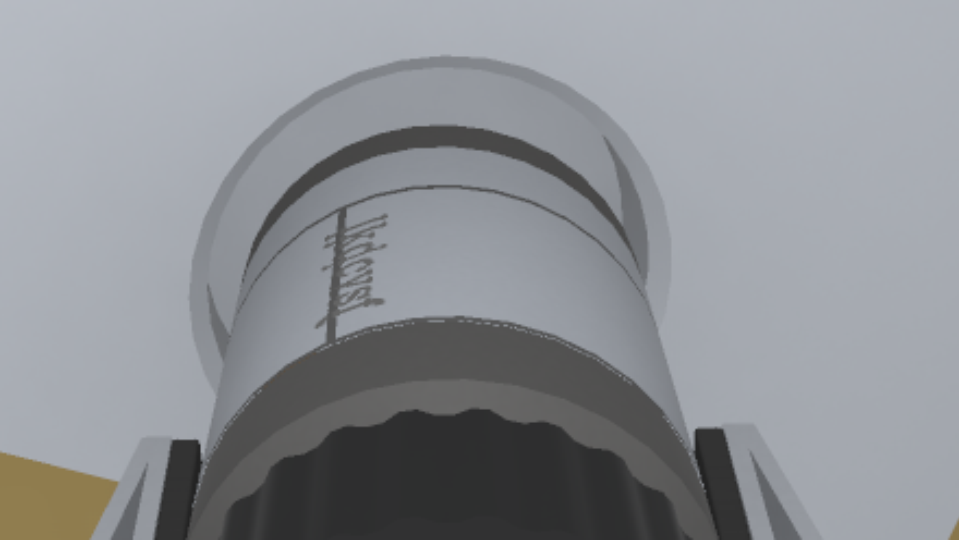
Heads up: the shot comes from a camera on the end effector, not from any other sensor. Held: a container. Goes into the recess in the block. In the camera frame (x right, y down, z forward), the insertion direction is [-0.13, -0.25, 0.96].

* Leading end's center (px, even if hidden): (440, 301)
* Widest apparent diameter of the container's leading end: 359 px
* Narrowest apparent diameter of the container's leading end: 320 px
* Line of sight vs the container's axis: 29°
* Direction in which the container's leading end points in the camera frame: [0.03, -0.26, 0.96]
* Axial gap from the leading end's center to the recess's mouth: 3.2 mm
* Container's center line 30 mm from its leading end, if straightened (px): (502, 469)
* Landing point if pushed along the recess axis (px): (435, 287)

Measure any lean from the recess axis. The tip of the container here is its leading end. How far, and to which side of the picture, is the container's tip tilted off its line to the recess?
9° to the right

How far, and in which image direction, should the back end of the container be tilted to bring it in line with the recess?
9° to the right
